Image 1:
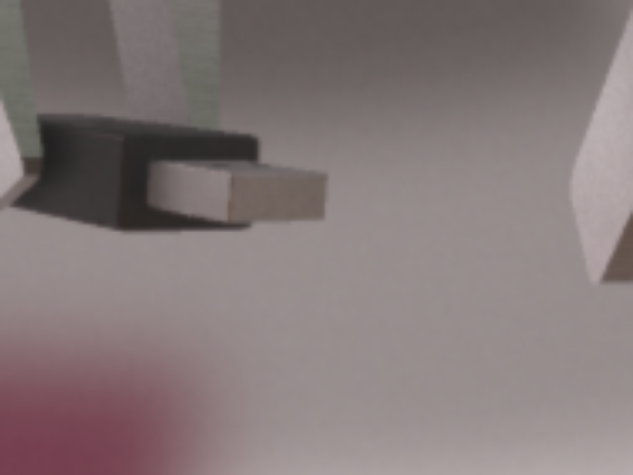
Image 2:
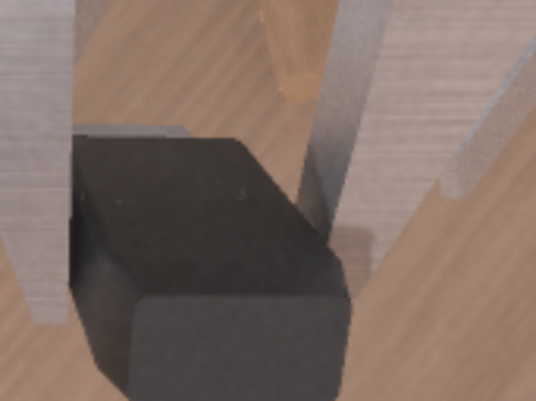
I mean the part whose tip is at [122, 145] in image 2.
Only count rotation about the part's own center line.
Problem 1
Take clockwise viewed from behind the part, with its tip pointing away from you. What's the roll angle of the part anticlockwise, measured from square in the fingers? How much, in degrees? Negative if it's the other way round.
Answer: -3

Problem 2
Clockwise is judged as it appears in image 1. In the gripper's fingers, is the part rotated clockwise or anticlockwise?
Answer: Anticlockwise

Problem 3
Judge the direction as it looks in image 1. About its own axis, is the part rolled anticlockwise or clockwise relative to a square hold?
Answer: Anticlockwise
